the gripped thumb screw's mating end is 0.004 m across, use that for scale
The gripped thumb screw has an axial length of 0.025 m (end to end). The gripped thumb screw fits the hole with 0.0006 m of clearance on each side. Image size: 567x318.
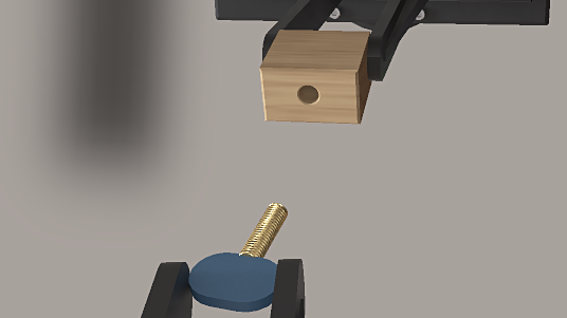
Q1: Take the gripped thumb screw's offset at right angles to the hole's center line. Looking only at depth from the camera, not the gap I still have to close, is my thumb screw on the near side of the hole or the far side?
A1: It's on the near side.

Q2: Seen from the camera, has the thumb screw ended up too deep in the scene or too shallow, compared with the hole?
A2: Too shallow

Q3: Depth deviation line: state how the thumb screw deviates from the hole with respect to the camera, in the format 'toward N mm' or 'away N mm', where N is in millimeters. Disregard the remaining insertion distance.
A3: toward 11 mm

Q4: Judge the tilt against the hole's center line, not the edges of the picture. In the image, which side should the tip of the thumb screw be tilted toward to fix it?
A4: Left

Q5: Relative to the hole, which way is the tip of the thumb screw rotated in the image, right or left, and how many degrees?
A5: Right, 7 degrees

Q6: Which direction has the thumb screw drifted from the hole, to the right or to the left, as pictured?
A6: It has drifted to the right.

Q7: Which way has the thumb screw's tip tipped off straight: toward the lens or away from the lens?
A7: Toward the lens, by 5°.

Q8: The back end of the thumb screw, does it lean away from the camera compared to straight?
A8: Yes

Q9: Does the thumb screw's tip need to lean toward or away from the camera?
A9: It needs to lean away from the camera.
